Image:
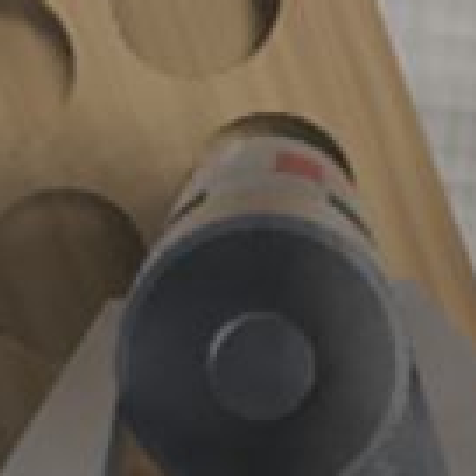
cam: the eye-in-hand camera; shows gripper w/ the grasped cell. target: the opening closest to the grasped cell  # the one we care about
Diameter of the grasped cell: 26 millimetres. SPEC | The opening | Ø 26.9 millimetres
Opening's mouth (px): (270, 197)
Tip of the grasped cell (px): (270, 230)
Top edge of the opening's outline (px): (270, 111)
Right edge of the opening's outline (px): (356, 196)
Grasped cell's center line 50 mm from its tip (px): (261, 362)
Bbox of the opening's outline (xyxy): [184, 111, 356, 283]
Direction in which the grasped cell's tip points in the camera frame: [0.00, 0.01, 1.00]
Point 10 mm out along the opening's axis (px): (272, 210)
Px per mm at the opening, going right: 6.4

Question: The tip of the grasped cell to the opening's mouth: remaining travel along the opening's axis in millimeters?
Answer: Unclear when looking along the axis: probably 14 to 31 mm. A side view would settle it.
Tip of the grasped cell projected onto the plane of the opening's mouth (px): (266, 203)

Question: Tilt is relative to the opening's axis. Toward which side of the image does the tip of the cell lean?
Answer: Right

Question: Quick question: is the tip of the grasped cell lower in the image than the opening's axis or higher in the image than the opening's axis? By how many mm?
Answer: Lower, 0.9 mm
